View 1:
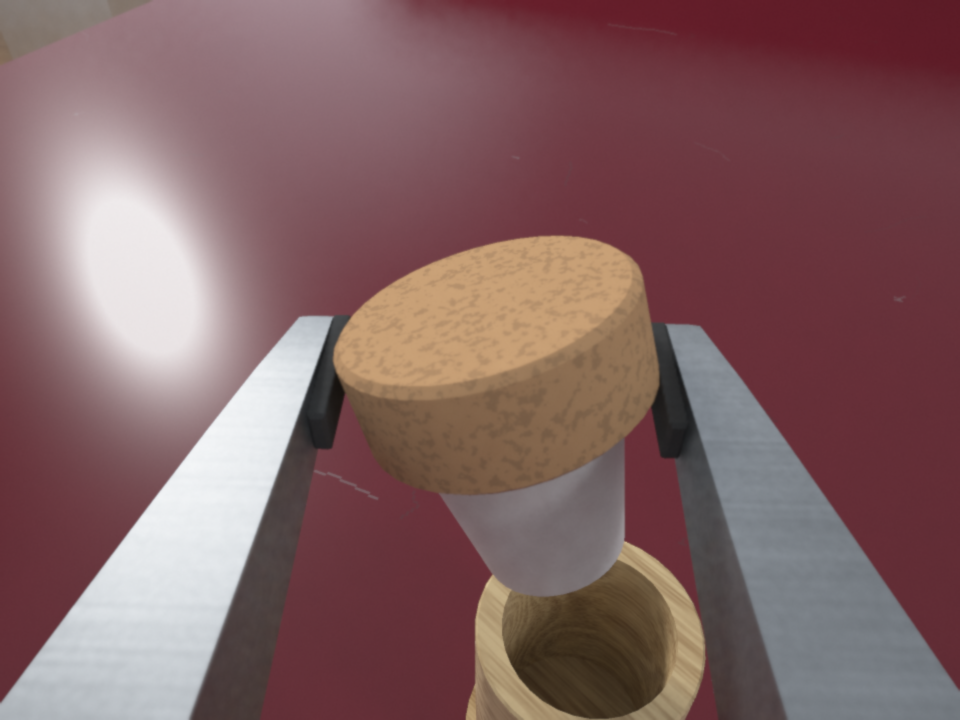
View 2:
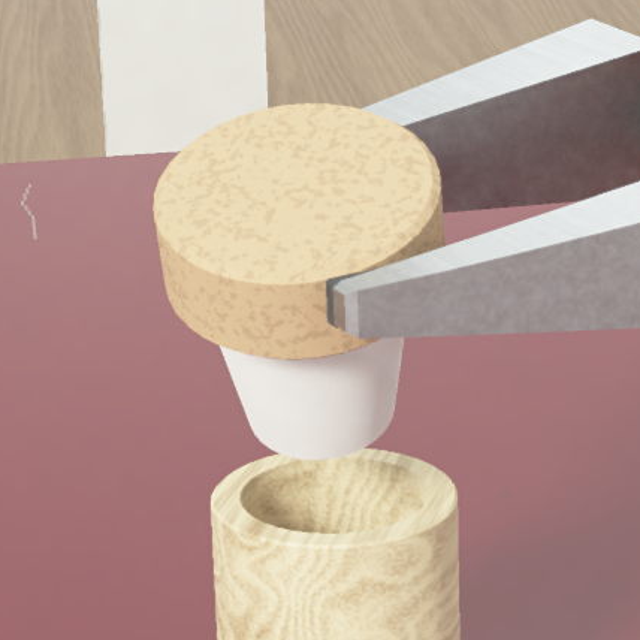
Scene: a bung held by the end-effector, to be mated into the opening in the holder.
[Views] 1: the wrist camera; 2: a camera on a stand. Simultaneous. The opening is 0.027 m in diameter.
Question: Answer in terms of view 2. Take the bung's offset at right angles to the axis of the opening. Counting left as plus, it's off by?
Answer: 1.4 mm
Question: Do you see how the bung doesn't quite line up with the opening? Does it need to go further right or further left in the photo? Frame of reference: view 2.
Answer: It needs to go further right.
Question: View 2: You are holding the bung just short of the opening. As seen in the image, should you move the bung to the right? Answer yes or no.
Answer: Yes
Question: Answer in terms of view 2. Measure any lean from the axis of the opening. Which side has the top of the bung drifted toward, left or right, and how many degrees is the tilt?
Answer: Left, 4°
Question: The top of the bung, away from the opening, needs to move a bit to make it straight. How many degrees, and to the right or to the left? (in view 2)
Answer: 4° to the right
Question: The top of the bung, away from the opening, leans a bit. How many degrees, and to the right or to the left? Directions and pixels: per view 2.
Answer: 4° to the left
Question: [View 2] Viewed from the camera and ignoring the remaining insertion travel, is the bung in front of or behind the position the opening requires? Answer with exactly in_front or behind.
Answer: in_front
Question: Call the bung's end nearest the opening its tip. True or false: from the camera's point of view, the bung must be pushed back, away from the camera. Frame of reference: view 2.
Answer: True
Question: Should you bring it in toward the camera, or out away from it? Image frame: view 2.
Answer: Out away from it
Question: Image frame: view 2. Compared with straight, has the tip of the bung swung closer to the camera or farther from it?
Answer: farther
